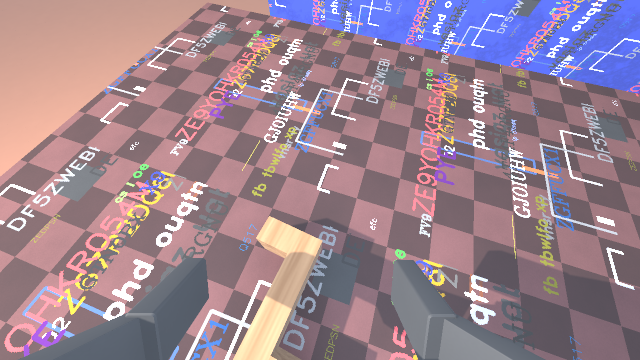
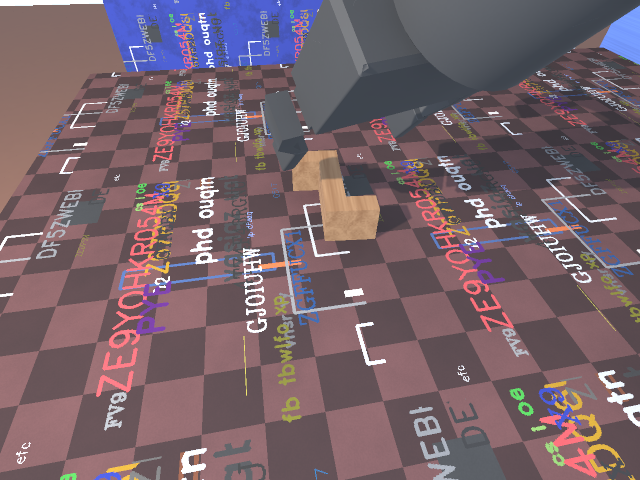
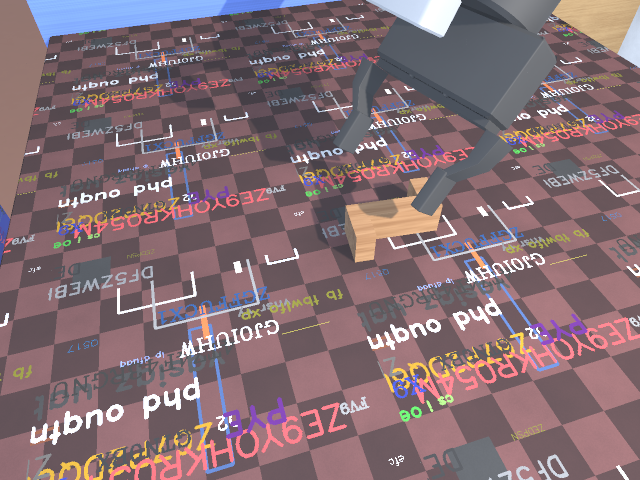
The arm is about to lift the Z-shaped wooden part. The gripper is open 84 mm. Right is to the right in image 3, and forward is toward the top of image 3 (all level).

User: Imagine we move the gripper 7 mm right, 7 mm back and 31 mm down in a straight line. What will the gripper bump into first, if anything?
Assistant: Nothing
